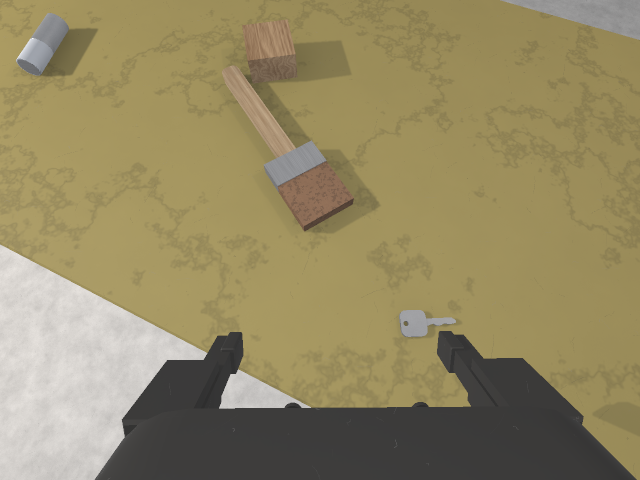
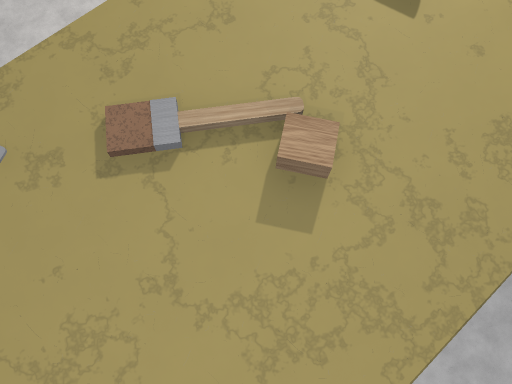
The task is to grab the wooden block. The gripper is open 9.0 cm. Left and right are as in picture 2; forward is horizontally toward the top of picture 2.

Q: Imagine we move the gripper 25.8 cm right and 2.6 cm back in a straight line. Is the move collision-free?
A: Yes.
